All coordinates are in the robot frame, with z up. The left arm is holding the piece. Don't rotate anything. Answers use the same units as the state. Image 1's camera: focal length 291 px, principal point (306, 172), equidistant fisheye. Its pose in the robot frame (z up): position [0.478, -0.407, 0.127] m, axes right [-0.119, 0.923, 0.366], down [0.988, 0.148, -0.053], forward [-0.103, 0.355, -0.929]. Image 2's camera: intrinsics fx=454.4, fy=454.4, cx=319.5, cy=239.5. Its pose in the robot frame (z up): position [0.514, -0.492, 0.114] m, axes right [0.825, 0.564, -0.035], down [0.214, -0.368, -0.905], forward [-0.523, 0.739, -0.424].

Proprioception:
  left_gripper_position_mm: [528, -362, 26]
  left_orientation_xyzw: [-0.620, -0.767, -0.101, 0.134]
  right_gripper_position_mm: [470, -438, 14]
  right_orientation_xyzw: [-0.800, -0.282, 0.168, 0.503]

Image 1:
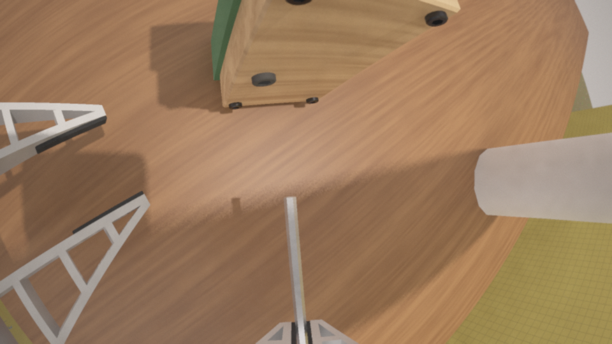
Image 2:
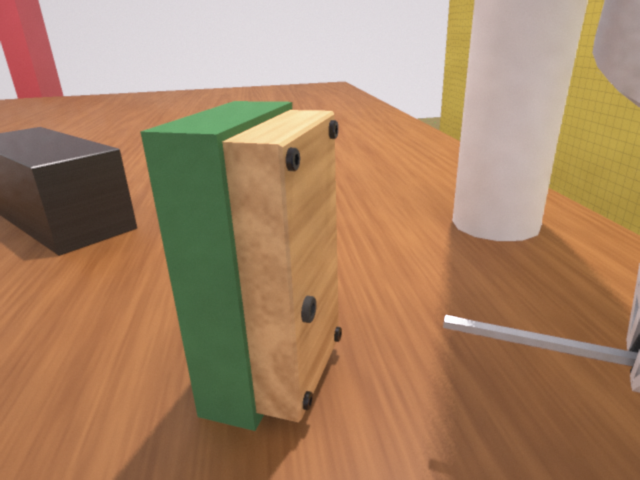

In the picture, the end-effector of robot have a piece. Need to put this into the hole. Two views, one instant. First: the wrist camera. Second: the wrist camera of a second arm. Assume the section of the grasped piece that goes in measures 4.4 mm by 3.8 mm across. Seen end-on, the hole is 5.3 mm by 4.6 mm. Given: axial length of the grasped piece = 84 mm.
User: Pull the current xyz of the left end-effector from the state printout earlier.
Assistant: [528, -362, 26]

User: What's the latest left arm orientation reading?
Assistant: [-0.620, -0.767, -0.101, 0.134]

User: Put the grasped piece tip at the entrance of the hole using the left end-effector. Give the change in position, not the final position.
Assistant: [-40, -15, -1]
